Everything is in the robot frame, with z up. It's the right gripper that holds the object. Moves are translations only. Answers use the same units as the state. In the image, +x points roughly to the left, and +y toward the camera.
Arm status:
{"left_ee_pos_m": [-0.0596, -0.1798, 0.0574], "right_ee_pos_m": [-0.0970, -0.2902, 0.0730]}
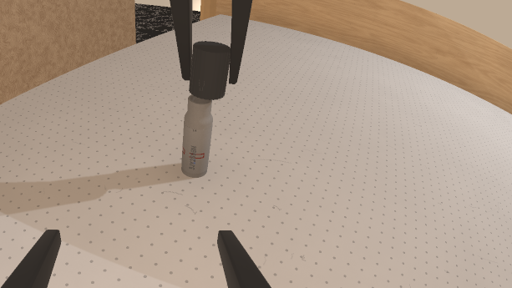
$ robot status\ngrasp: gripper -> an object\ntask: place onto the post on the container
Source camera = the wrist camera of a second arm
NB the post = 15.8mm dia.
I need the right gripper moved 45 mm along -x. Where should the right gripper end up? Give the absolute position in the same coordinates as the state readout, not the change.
[-0.1420, -0.2902, 0.0730]
